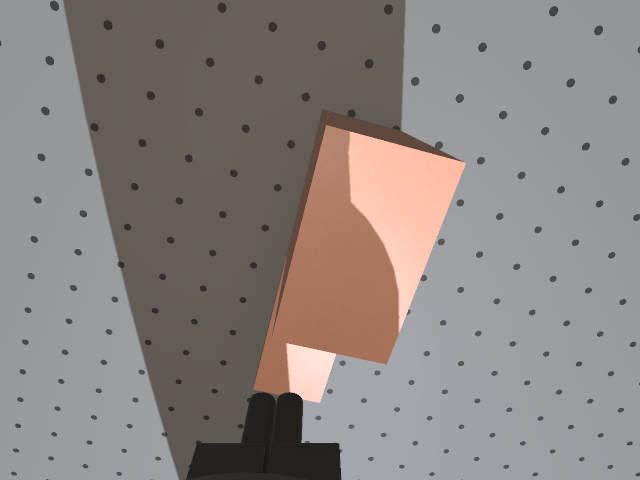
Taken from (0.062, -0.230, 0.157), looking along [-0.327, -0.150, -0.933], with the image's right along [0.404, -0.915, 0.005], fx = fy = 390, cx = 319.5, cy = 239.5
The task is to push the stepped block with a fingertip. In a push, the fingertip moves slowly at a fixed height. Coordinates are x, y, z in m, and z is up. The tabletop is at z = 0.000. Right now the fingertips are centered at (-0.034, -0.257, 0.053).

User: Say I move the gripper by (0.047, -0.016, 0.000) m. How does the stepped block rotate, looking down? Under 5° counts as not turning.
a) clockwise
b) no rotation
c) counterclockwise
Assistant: c
